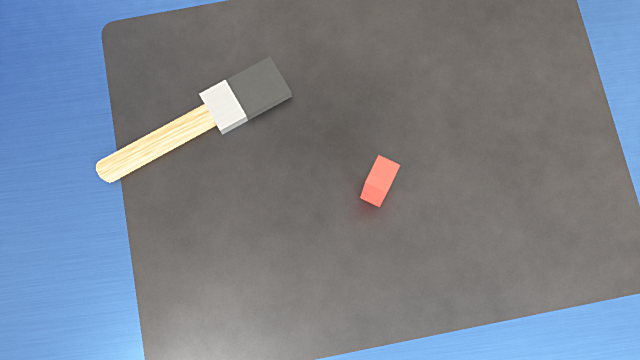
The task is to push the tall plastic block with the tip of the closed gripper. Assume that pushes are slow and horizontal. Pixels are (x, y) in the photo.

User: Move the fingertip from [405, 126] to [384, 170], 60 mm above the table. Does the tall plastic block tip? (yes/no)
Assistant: yes
